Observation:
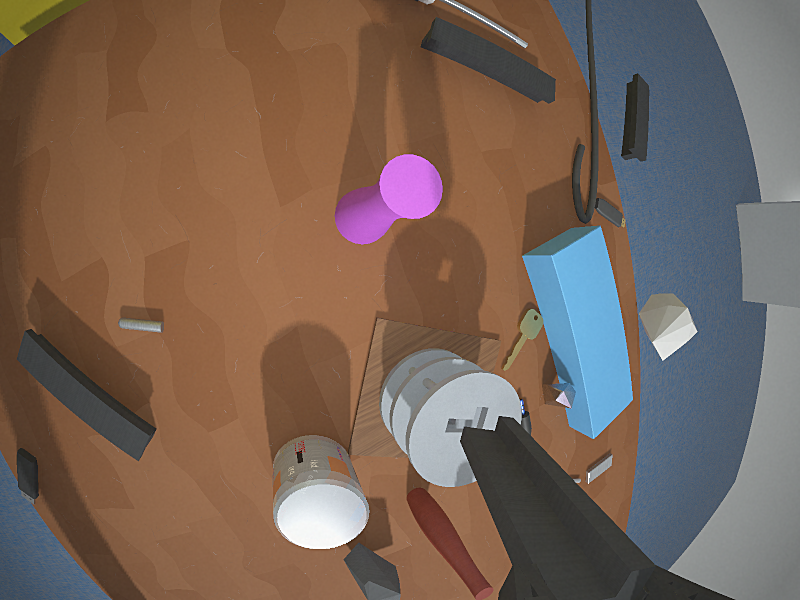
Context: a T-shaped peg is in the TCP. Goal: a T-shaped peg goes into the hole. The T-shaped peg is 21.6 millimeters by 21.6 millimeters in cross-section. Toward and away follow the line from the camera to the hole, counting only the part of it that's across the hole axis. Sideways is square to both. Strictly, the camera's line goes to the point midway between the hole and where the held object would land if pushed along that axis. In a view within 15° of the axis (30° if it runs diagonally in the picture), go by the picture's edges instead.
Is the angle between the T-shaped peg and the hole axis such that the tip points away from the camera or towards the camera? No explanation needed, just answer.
away
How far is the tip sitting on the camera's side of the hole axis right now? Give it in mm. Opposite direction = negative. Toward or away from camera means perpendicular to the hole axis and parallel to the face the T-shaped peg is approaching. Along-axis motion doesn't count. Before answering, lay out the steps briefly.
Tip at [484, 437], hole at [465, 426]
Gap along the axis ≈ 22.8 mm
Pushed straight in, it lands at [461, 417]
Its miss has a component of 8.9 px towards the camera
Scale that way ≈ 1.53 px/mm
Offset = 8.9 / 1.53 = 5.8 mm
Answer: 5.8
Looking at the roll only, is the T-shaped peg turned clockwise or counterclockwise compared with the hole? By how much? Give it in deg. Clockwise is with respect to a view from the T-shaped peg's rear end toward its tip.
1° counterclockwise
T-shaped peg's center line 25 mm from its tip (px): [499, 461]
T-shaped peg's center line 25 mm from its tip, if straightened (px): [517, 463]
